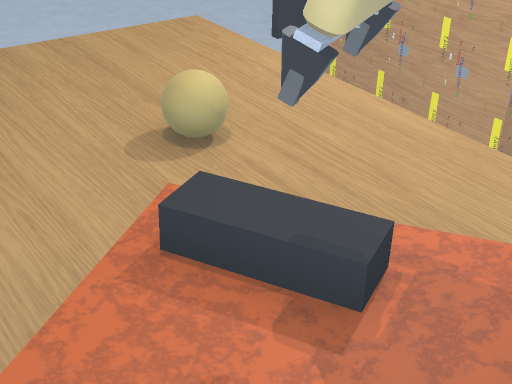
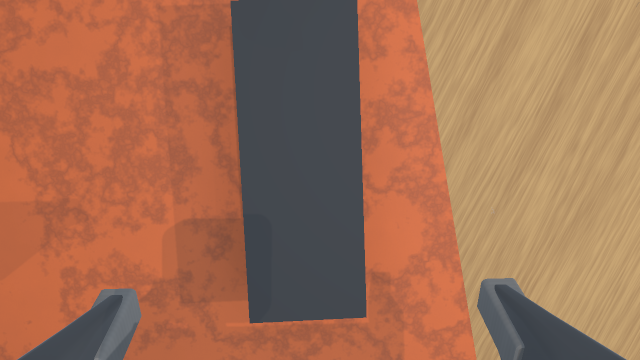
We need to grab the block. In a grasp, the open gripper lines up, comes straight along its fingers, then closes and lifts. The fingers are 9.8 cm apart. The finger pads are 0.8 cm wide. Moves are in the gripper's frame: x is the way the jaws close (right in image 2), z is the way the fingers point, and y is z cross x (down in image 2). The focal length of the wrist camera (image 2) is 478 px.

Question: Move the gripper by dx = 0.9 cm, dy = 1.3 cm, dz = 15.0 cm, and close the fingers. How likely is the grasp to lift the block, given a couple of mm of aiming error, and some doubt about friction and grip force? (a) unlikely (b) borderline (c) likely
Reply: c

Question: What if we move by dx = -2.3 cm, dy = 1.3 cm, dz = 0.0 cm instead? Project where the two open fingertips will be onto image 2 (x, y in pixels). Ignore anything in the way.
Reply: (68, 338) and (396, 328)

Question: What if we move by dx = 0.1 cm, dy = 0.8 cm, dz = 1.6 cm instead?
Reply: (161, 287) and (460, 279)

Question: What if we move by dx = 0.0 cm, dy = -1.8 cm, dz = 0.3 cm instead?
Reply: (131, 245) and (484, 236)

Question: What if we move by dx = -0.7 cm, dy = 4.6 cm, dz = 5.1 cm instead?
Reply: (179, 306) and (409, 299)

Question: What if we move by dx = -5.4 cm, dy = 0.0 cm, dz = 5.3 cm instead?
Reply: (39, 213) and (296, 207)

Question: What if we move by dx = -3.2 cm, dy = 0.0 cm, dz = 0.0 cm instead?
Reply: (27, 306) and (370, 296)
